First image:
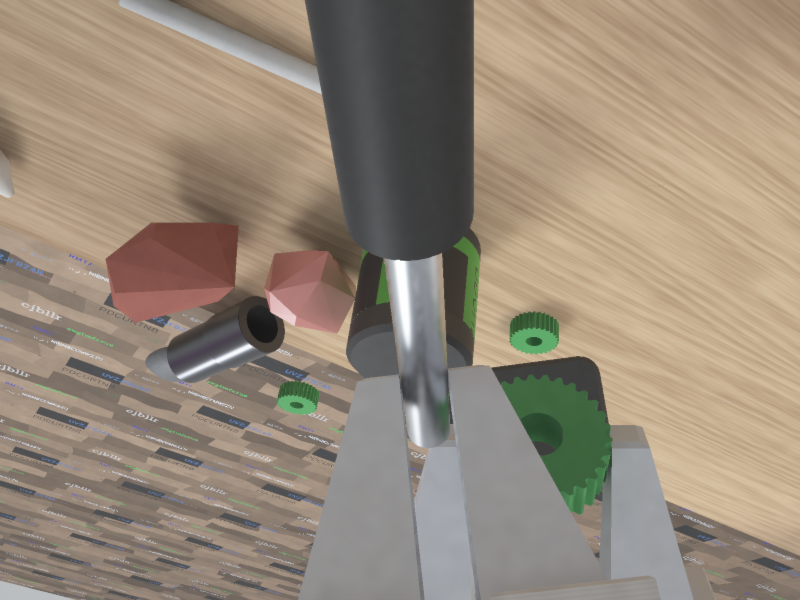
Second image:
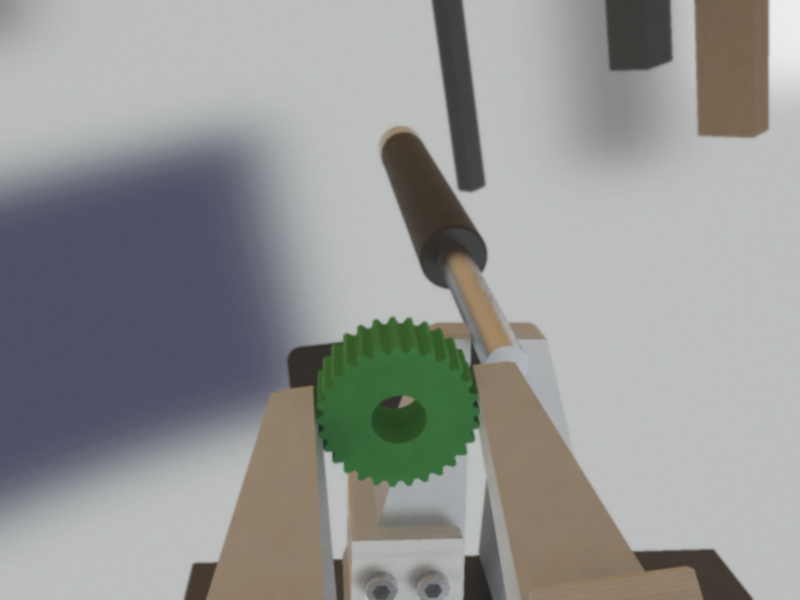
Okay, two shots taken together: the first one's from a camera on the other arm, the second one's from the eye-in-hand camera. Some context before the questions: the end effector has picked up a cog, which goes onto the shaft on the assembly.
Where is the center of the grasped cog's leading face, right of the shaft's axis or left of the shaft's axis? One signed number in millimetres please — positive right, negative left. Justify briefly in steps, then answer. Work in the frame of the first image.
Leading end at [538, 433], shaft at [428, 428]
Gap along the axis ≈ 2.3 mm
Pushed straight on, it lands at [539, 426]
Its miss has a component of 110.9 px right
Scale that way ≈ 6.92 px/mm
Offset = 110.9 / 6.92 = 16.0 mm
Answer: 16.0
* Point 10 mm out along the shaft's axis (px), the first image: [431, 459]
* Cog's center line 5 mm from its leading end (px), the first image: [537, 450]
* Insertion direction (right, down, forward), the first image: [-0.07, -0.60, -0.79]
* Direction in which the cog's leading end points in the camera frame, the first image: [-0.10, -0.63, -0.77]
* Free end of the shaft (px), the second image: [506, 366]
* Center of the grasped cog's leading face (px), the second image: [394, 385]
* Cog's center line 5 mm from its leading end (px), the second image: [397, 405]
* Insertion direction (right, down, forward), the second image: [-0.10, -0.38, 0.92]
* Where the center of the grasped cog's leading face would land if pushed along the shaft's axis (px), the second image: [393, 377]
